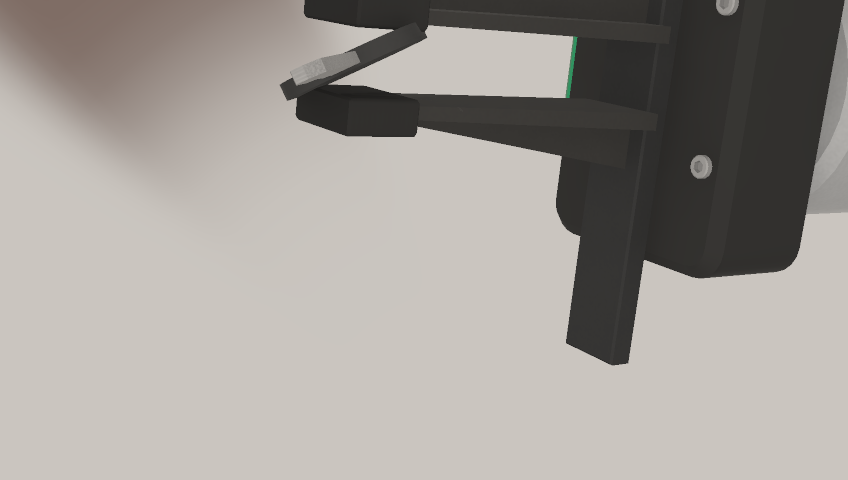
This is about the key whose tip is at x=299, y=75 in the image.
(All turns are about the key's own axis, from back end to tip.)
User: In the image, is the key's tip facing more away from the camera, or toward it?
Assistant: toward

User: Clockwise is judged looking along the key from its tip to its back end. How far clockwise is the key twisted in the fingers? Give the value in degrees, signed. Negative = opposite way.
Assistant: -30.6
